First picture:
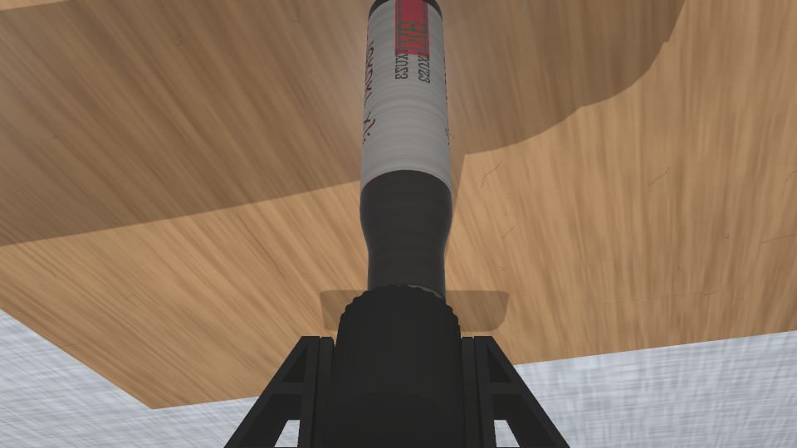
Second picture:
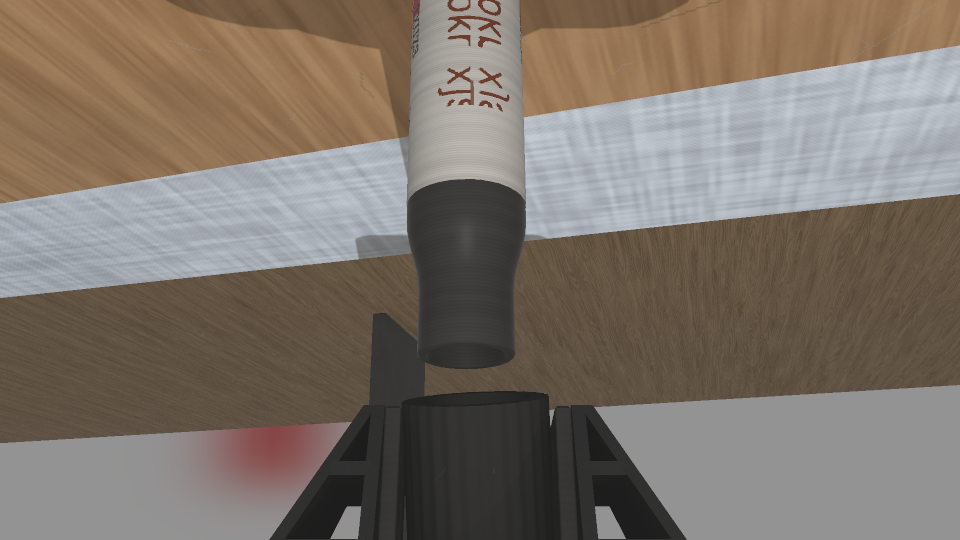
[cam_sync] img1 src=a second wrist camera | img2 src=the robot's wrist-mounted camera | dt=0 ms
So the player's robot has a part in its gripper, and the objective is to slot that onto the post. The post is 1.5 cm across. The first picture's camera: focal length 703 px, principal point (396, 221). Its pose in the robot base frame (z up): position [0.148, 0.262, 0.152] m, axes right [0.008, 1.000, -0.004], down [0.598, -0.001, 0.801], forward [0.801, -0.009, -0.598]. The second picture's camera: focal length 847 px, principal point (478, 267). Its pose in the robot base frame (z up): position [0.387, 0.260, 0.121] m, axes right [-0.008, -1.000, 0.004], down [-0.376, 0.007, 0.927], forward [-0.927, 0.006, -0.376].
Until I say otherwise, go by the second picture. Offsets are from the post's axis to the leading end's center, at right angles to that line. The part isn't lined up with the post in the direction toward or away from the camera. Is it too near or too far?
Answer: Too far

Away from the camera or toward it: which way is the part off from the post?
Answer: away

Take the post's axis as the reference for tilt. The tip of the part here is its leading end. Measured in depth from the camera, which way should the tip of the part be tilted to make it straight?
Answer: Away from the camera

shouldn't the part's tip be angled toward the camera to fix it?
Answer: no

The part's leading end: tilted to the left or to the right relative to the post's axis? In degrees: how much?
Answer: left, 3 degrees

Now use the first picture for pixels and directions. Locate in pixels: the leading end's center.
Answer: (399, 331)

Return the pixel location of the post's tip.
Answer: (406, 305)

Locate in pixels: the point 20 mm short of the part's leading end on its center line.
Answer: (393, 419)

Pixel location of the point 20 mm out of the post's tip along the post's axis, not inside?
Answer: (406, 406)

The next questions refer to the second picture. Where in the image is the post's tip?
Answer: (466, 356)

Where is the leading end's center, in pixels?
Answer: (475, 398)

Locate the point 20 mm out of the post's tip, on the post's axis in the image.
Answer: (466, 491)

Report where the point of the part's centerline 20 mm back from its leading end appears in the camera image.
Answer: (481, 533)

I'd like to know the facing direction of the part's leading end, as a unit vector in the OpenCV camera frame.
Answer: [-0.05, -1.00, 0.06]

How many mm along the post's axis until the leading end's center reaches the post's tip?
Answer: 6.1 mm

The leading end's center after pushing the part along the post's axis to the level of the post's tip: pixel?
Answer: (474, 358)

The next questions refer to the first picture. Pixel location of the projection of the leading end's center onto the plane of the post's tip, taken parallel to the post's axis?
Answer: (399, 301)

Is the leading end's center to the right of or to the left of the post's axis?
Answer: left

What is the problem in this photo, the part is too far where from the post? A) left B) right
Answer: A
